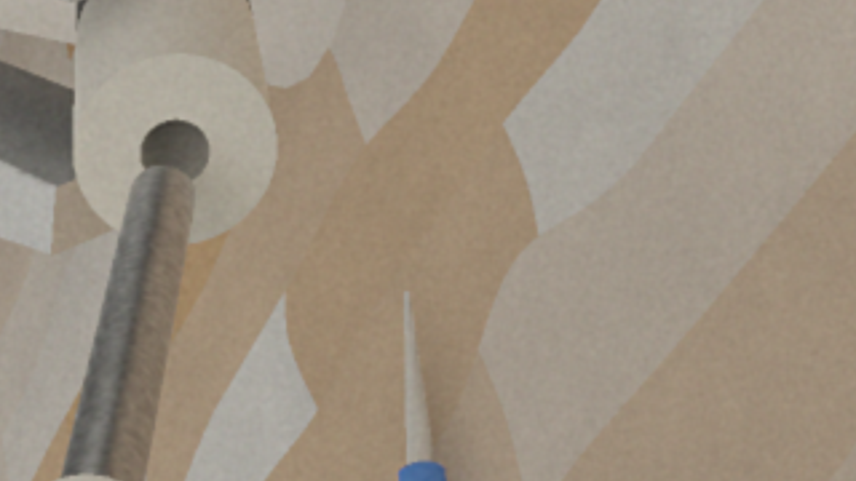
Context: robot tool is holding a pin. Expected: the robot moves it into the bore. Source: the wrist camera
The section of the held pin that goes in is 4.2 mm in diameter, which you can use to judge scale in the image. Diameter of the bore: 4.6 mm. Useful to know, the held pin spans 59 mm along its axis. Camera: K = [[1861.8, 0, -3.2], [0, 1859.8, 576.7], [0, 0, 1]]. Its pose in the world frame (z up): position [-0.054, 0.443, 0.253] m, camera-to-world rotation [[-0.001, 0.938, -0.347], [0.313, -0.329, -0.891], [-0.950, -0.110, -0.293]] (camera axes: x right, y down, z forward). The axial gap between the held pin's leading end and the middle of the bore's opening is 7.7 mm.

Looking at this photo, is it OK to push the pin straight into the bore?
Not yet. Swing the pin's tail end 7.6° to the right and 2.6° nearer to the camera, pivoting on its tip. Shift the pin 1.0 mm to the right. Then push it straight in.
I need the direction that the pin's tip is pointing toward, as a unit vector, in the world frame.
[-0.85, -0.42, -0.31]
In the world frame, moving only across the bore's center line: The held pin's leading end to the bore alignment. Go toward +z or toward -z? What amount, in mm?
1.1 mm -z
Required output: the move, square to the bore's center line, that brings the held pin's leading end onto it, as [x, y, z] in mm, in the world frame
[0.2, 0.1, -1.1]
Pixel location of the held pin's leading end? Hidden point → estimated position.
[162, 196]
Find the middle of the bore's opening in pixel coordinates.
[174, 152]
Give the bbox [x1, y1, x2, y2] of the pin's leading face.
[129, 165, 196, 226]
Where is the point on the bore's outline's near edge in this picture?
[172, 119]
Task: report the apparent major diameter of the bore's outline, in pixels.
71
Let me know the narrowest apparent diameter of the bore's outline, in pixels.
65
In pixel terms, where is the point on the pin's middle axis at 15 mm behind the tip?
[136, 322]
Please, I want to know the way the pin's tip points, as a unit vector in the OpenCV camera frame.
[0.17, -0.63, 0.76]
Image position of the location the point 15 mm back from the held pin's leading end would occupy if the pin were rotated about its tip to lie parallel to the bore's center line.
[170, 309]
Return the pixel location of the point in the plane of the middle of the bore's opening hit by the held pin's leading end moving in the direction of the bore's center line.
[159, 147]
